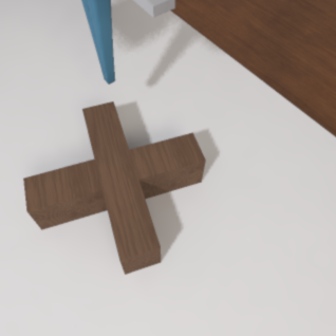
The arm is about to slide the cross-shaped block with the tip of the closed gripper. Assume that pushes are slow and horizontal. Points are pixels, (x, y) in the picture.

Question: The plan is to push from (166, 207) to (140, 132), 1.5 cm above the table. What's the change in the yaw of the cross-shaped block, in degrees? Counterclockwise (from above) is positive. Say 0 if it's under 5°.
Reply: 43
